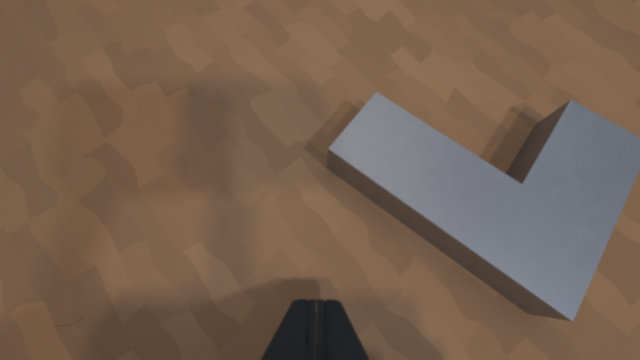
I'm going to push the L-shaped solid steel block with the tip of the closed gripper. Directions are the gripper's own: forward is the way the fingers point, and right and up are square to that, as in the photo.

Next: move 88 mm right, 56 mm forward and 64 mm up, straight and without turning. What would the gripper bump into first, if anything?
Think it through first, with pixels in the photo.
Path of the gripper's tip: (316, 303) to (538, 78)
Height above the table: 12 mm to 12 mm
After 37 mm, a finger hits the L-shaped solid steel block at (420, 219).
Answer: The L-shaped solid steel block

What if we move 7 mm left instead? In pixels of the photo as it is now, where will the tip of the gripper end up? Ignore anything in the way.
(294, 303)
